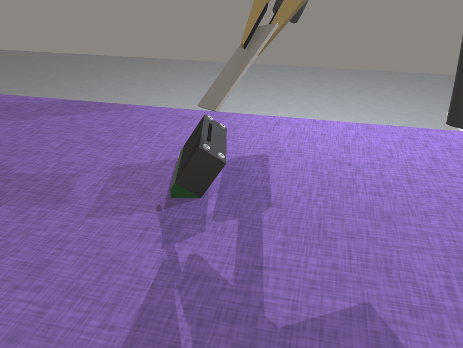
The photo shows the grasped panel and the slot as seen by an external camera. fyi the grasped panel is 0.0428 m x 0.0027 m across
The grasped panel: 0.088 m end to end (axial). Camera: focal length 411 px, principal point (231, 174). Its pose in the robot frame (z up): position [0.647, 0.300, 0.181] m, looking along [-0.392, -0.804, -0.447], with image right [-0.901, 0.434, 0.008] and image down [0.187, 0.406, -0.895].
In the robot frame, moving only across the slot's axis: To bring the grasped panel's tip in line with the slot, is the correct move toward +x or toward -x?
-x

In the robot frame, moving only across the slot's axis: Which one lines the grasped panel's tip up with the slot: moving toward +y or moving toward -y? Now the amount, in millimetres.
11.2 mm +y

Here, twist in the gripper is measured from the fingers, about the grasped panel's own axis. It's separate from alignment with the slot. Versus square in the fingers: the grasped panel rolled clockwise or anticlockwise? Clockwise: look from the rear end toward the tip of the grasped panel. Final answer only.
anticlockwise

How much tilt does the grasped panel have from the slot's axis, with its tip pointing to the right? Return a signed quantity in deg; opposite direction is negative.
-1

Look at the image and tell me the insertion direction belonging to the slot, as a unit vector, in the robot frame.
[0.49, -0.24, -0.84]

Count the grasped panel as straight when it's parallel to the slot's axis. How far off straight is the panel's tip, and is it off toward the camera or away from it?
24°, toward the camera

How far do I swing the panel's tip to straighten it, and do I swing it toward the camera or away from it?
24°, away from the camera

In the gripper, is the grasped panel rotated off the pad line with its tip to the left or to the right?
left

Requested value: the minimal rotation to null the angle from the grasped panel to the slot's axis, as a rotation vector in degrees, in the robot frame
[-16, 13, -13]

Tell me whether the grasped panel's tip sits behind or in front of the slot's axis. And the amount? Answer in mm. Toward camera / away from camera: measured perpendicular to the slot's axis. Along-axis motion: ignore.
Hard to tell from this view: probably between 1.0 mm behind and 12.0 mm behind. I'd look again from closer, or from another side.

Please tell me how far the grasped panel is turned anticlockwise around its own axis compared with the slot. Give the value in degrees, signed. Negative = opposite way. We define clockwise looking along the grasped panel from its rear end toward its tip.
13

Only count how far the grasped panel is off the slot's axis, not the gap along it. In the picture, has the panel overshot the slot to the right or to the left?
It has overshot to the left.

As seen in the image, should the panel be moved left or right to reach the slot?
Right

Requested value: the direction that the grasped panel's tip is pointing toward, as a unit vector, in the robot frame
[0.69, 0.12, -0.72]

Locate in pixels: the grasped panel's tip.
(206, 108)

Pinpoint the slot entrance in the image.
(209, 132)

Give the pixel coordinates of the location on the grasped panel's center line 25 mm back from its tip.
(223, 85)

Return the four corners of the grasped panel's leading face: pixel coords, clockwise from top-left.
(197, 105), (215, 110), (217, 112), (199, 107)

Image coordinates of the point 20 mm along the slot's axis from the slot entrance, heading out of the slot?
(222, 113)

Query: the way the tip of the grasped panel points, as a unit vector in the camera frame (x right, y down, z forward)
[-0.57, 0.82, -0.04]

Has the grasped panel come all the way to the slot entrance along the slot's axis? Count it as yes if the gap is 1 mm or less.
no

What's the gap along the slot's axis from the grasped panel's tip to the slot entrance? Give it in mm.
13.8 mm

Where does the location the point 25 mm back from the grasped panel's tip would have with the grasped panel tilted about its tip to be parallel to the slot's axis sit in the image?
(222, 84)

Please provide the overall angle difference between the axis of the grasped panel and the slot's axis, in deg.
24
